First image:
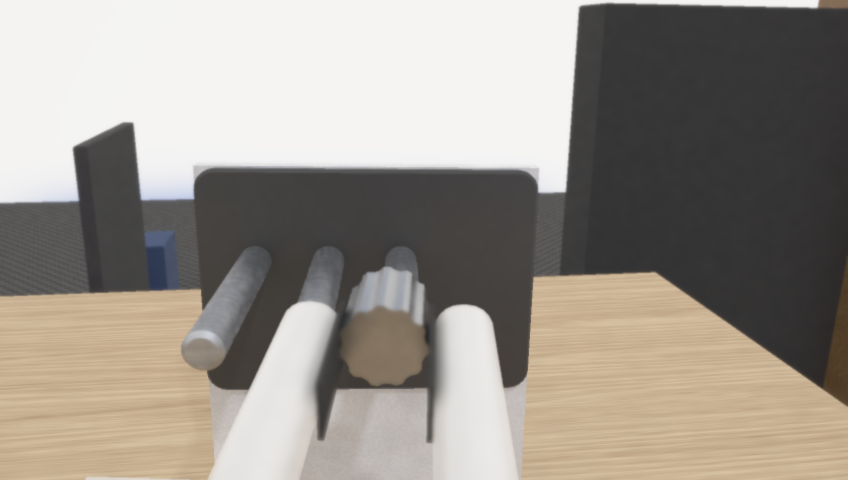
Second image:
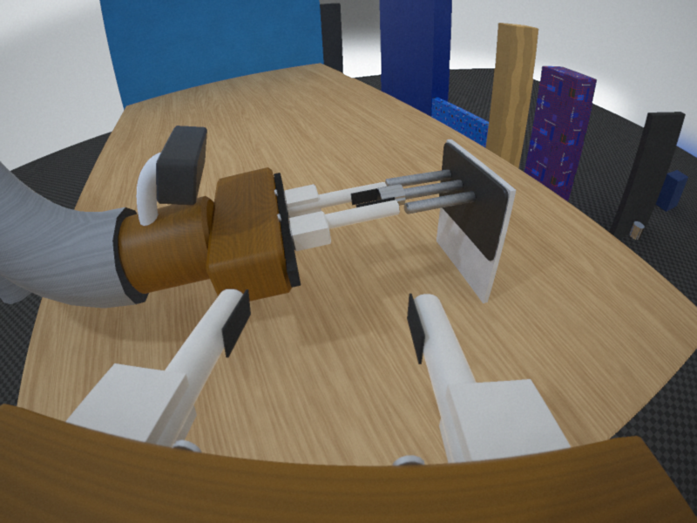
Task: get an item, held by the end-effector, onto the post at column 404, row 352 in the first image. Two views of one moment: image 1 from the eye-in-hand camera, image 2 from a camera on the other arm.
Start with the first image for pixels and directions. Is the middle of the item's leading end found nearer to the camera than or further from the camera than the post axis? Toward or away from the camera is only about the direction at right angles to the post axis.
Nearer

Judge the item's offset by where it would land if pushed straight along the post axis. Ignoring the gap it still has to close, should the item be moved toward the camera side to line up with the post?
No

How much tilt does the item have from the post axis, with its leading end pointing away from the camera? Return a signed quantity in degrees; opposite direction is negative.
-3

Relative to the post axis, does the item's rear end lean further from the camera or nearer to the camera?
Further

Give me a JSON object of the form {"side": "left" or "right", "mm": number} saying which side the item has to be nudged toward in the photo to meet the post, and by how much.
{"side": "right", "mm": 3}

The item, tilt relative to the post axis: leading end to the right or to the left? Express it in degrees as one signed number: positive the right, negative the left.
4

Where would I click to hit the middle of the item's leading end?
(389, 304)

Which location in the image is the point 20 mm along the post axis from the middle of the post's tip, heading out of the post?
(406, 401)

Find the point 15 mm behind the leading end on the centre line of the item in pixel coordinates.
(384, 340)

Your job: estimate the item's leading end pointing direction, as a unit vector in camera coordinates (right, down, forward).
[0.02, -0.33, 0.94]

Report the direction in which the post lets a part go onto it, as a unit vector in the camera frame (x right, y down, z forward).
[-0.04, -0.28, 0.96]

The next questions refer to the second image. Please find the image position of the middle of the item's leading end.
(402, 194)

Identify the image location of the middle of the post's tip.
(405, 208)

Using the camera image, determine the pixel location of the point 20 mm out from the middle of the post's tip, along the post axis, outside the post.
(380, 213)

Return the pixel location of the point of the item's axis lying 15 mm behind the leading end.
(382, 198)

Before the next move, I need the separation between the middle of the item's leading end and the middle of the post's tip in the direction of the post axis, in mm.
2 mm

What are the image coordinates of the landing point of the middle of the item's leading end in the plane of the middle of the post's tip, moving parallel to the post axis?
(404, 194)

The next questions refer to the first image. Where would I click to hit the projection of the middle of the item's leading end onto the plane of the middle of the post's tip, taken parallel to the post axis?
(389, 300)
